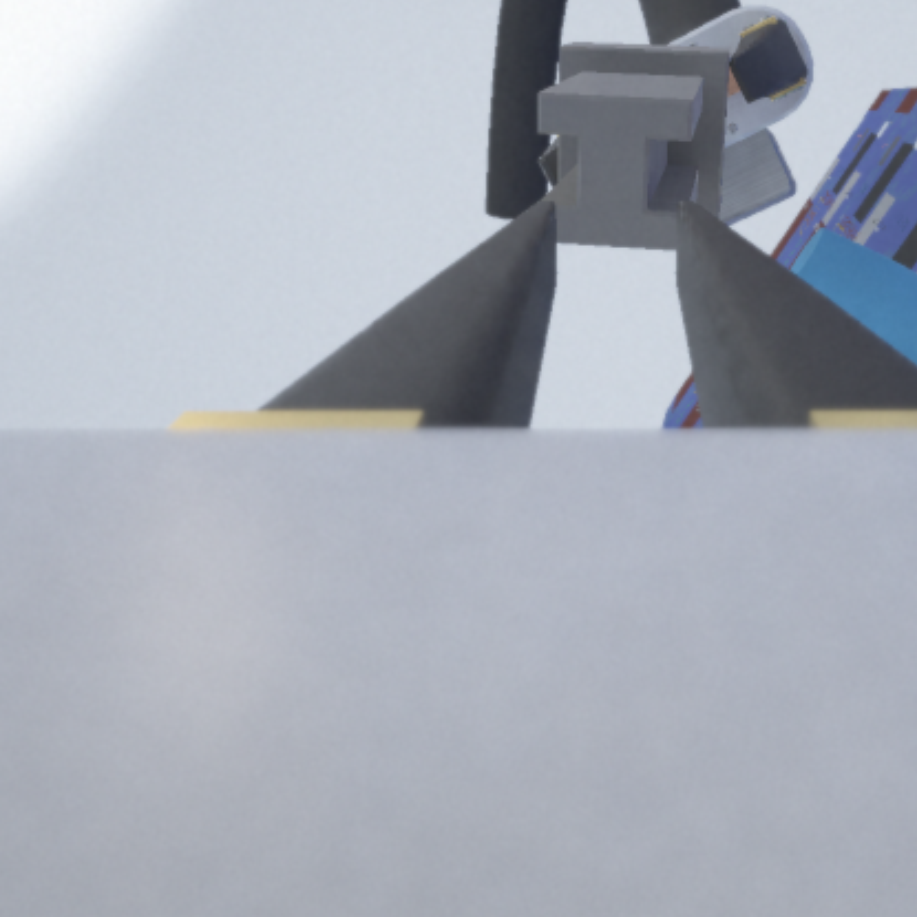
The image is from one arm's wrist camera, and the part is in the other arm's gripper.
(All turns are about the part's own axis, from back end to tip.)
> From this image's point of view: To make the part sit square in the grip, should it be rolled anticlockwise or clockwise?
anticlockwise

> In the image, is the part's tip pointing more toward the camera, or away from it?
toward
